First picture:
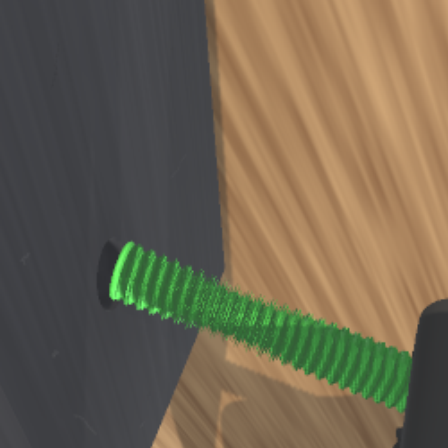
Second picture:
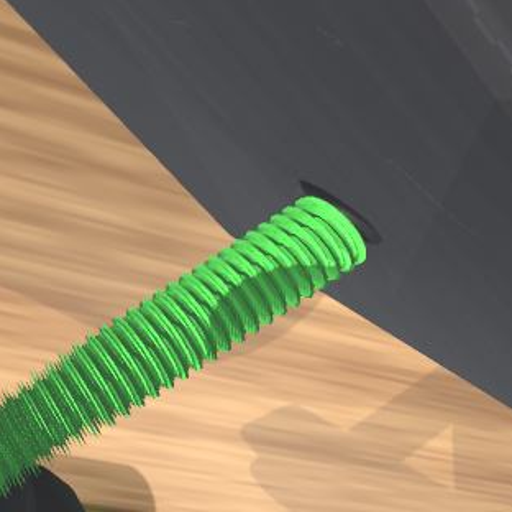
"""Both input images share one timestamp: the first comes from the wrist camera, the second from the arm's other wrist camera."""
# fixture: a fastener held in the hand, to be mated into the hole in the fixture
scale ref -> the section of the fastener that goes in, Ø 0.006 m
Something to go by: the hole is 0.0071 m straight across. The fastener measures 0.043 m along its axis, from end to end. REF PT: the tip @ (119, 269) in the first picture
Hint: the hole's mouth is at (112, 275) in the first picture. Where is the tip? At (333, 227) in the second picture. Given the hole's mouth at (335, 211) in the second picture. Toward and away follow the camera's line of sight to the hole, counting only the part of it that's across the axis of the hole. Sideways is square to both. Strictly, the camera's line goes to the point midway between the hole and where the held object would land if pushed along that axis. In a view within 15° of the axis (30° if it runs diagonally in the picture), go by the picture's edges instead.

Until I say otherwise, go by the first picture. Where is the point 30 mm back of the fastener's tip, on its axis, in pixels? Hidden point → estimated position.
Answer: (402, 382)
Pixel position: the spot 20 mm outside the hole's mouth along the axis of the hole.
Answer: (313, 301)
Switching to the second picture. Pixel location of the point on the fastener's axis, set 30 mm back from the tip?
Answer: (8, 438)
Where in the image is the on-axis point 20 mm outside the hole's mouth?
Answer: (166, 404)
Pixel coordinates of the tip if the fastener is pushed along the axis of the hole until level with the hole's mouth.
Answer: (341, 218)
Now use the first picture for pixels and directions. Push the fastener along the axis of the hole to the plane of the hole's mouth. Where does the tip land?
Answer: (110, 268)
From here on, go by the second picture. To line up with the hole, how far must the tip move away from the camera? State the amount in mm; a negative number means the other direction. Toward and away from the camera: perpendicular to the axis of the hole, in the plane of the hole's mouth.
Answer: -0.6
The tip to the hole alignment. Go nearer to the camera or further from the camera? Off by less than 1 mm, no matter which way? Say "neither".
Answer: neither
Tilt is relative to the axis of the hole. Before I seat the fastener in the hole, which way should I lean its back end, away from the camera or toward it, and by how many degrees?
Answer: Away from the camera, by 14 degrees.
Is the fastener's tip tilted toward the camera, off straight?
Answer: No.
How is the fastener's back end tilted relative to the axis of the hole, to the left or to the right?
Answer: Left
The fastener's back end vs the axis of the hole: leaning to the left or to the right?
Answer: Left
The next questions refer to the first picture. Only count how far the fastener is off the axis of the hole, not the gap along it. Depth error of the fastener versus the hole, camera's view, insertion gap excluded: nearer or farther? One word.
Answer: nearer
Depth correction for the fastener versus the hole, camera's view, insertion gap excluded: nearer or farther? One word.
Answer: farther
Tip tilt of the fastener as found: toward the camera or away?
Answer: As found, the tip is tilted 12° toward the camera.
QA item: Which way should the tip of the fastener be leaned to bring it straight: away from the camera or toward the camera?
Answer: The tip should be leaned 12° away from the camera.
